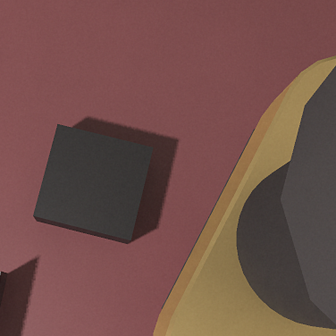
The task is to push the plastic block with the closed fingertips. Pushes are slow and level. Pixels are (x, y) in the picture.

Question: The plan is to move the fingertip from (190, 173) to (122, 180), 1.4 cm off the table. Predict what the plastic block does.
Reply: It slides along with almost no turn.

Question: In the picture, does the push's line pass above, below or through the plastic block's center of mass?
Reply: Through it

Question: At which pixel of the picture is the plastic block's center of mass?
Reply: (93, 185)

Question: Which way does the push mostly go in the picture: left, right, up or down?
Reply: left
